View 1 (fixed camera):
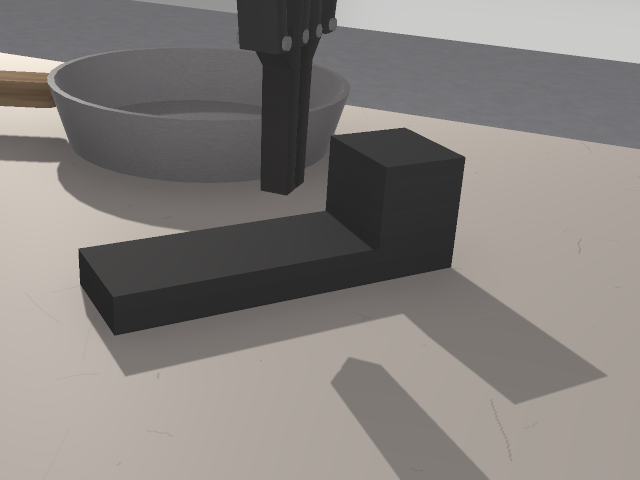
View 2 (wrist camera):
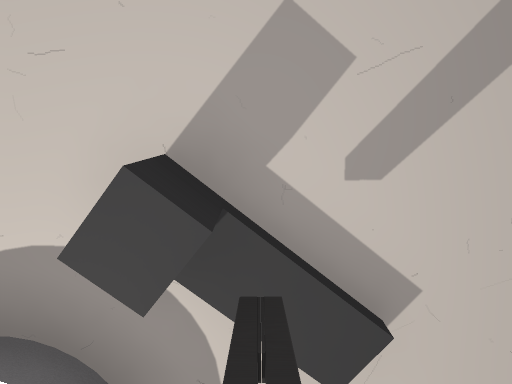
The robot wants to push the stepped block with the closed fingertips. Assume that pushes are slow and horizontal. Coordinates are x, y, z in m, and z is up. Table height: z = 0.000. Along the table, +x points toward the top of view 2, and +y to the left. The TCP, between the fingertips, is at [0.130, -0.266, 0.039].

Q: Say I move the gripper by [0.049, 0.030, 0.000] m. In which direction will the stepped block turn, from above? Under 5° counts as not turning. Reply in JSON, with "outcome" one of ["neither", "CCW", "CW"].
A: {"outcome": "CCW"}
